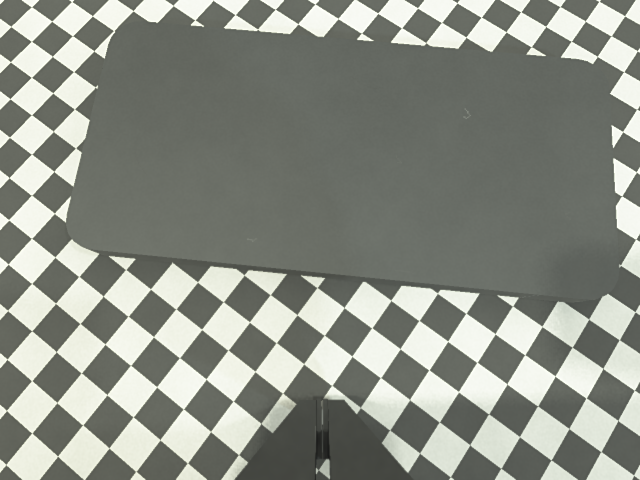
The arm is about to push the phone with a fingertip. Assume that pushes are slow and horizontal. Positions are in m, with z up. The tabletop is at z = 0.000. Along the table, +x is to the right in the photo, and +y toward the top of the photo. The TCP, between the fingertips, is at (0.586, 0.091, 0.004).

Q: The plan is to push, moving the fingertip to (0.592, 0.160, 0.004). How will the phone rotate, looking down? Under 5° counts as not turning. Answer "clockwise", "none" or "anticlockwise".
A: none

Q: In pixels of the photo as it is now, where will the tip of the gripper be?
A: (340, 167)
